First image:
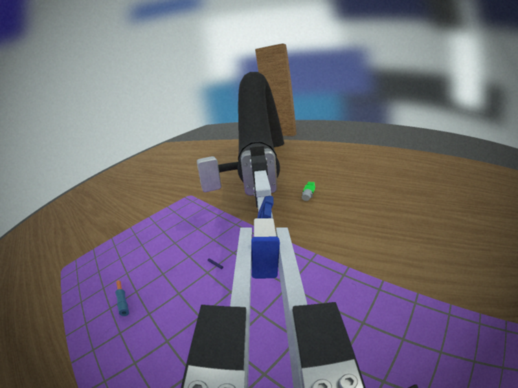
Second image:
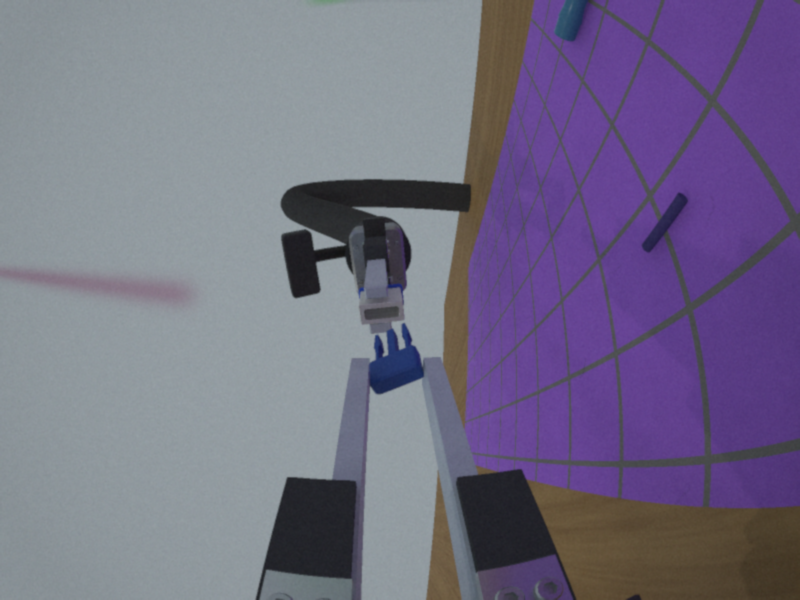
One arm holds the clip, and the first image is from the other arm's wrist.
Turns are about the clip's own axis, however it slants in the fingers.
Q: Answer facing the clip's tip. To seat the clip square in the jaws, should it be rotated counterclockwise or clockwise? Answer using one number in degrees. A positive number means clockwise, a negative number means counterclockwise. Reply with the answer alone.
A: -25

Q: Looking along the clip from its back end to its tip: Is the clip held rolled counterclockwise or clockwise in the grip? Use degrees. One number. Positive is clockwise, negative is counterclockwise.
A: -25

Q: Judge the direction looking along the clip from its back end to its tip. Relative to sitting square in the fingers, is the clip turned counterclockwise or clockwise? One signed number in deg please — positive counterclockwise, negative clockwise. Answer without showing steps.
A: +25
